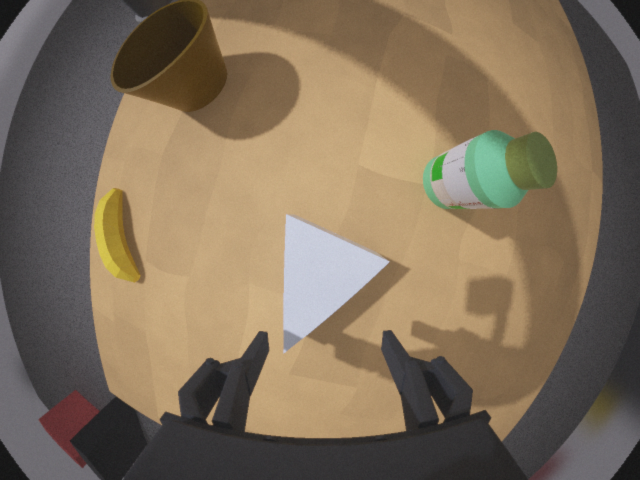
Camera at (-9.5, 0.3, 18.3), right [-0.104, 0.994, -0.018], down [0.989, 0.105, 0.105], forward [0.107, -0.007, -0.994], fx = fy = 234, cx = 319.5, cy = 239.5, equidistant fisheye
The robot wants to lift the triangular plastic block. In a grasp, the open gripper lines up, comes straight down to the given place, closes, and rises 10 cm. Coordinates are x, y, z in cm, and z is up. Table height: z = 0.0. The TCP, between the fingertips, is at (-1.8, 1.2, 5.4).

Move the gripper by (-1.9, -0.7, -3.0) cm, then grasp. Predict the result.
It's held firmly, and lifts cleanly.

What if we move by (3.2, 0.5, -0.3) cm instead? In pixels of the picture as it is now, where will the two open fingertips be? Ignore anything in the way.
(275, 376) and (378, 375)

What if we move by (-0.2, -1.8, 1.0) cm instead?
(236, 340) and (356, 344)

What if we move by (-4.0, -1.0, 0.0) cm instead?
(255, 280) and (378, 279)

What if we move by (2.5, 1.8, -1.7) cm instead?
(297, 360) and (393, 357)

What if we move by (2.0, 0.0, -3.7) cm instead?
(278, 338) and (367, 338)

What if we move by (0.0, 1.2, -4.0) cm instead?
(294, 318) and (385, 316)

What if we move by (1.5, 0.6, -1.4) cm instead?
(280, 349) and (381, 348)

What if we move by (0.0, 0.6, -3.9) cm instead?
(287, 317) and (378, 316)
